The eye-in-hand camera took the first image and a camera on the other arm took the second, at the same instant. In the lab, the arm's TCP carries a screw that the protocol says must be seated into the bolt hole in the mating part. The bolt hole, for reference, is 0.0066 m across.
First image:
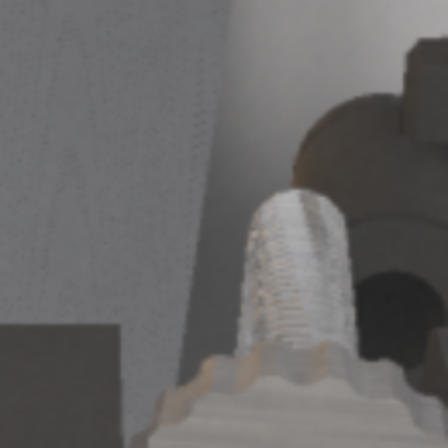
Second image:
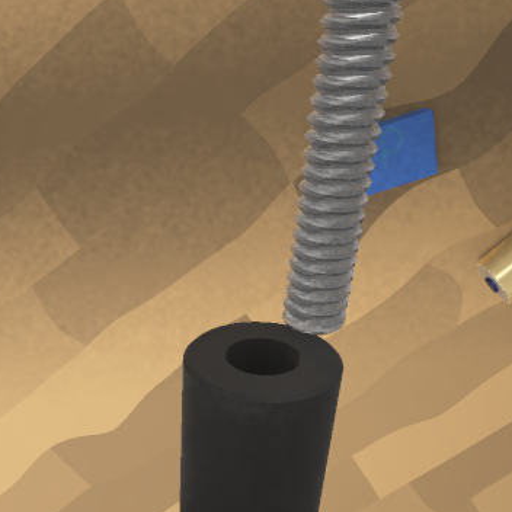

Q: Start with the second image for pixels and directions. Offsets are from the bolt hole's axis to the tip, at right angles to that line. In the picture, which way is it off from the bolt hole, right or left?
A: right
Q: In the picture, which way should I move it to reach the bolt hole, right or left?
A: left
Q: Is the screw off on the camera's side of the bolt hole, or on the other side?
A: the other side
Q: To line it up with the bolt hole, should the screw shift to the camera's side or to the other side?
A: the camera's side
